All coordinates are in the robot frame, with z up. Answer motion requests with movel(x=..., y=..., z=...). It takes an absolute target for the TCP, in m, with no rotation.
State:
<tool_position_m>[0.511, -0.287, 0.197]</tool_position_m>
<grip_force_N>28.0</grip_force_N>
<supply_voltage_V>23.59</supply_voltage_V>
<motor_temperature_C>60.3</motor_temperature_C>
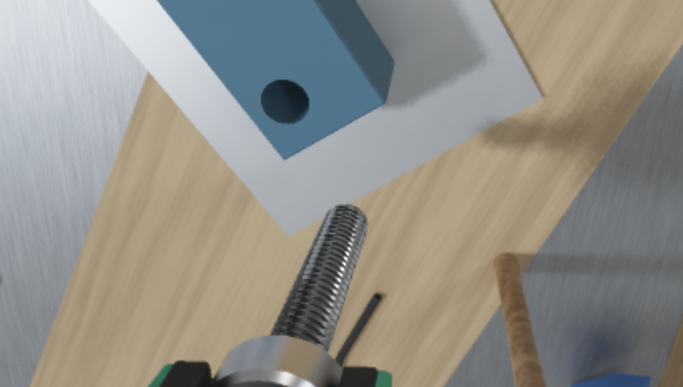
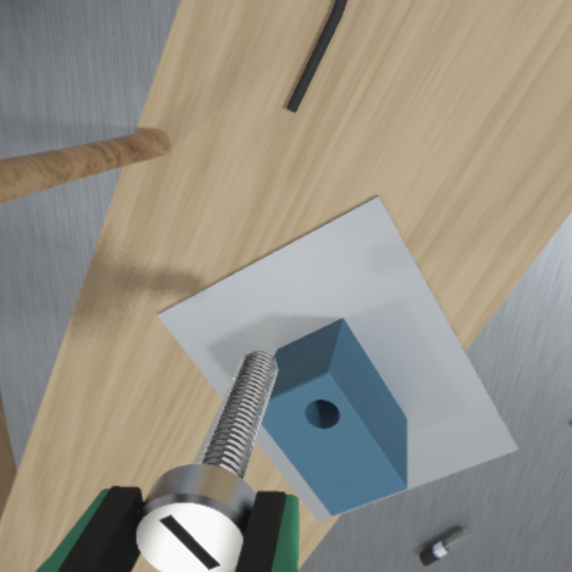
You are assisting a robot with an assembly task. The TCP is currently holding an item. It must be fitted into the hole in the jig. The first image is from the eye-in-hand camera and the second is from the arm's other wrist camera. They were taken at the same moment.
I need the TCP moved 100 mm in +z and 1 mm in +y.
movel(x=0.511, y=-0.286, z=0.297)
